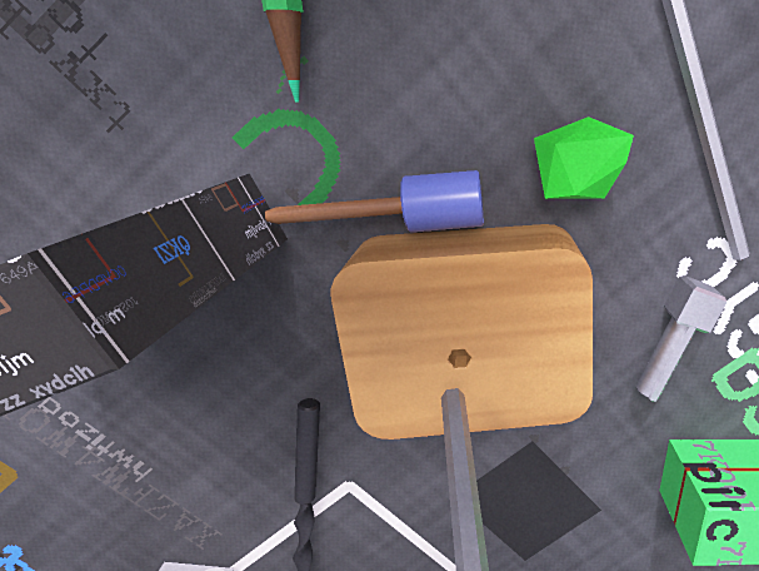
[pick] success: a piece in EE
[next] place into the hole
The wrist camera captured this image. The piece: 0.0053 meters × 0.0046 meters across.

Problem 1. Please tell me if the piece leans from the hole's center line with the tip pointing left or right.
Left

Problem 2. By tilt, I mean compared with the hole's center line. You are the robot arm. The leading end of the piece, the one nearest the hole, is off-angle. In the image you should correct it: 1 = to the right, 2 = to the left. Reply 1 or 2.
1

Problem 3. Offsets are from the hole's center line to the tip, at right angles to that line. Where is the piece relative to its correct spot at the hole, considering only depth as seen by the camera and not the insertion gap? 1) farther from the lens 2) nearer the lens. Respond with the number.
2

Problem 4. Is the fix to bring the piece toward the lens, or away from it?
Away from the lens, 0.9 mm.

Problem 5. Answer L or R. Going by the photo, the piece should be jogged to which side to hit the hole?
R

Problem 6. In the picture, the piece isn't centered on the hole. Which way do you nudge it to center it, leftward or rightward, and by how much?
Rightward, 0.9 mm

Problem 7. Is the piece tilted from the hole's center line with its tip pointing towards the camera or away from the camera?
Towards

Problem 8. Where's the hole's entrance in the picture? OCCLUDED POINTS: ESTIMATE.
(459, 359)

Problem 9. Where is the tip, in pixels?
(452, 395)

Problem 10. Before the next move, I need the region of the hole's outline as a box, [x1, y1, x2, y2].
[448, 349, 470, 368]

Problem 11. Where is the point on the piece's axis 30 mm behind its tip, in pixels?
(466, 519)

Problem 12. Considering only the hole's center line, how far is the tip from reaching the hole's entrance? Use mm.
18.0 mm

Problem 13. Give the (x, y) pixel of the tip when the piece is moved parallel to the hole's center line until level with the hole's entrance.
(456, 355)
